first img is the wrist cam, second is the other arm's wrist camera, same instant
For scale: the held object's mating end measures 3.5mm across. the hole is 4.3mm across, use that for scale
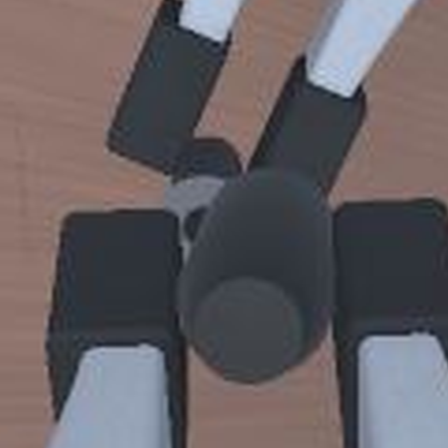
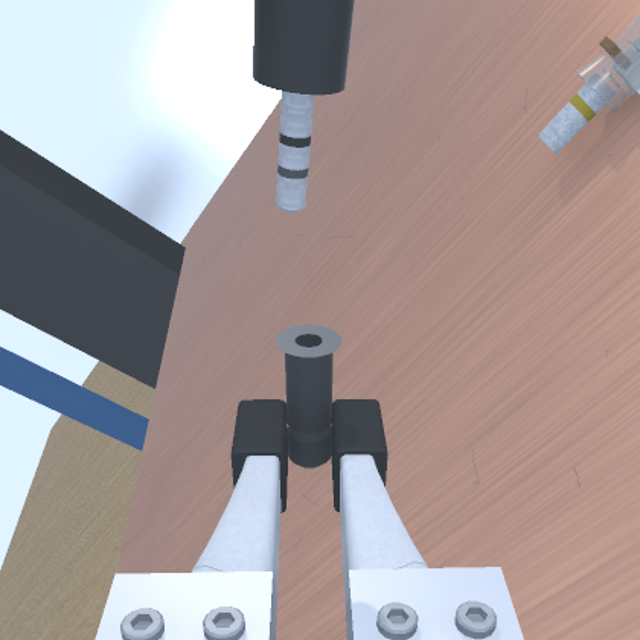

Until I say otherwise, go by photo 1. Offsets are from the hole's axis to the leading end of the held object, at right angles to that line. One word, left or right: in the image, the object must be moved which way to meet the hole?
left

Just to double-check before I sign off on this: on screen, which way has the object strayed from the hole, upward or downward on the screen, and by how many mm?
Upward, 9.5 mm

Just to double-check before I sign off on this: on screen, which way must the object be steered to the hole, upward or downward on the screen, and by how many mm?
Downward, 9.5 mm

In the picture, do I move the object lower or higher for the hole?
Move it lower in the picture.

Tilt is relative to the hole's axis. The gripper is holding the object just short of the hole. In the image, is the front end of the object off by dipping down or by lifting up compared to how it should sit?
down

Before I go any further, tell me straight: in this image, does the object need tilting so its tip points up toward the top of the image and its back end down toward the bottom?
Yes

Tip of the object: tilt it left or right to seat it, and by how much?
Left by 4°
